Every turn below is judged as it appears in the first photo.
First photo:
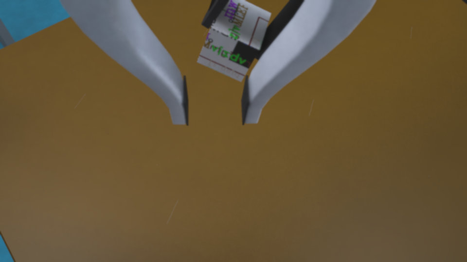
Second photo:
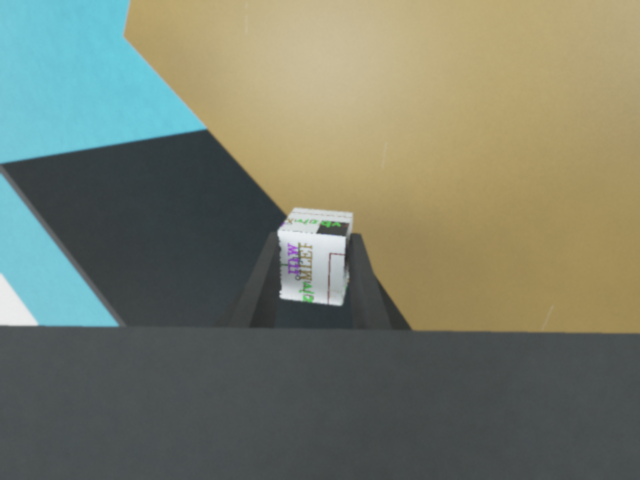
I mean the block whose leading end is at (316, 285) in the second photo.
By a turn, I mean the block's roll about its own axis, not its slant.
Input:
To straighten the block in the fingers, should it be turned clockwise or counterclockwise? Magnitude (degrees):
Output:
clockwise, 10.0 degrees
